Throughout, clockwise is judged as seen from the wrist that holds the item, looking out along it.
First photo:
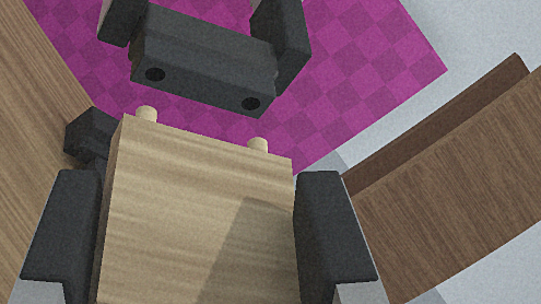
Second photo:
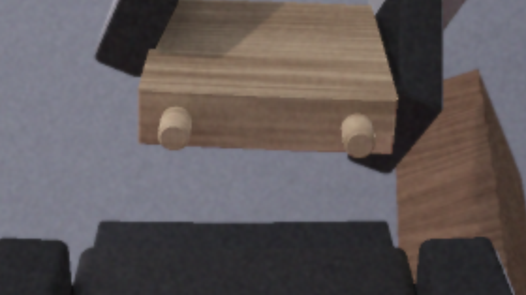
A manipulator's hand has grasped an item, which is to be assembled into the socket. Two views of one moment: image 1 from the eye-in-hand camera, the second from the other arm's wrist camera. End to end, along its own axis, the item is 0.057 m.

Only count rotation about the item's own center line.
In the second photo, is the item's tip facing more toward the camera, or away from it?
toward
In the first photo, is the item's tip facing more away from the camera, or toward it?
away
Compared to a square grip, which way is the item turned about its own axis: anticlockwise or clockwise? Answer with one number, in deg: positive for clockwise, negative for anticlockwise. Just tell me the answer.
21.7
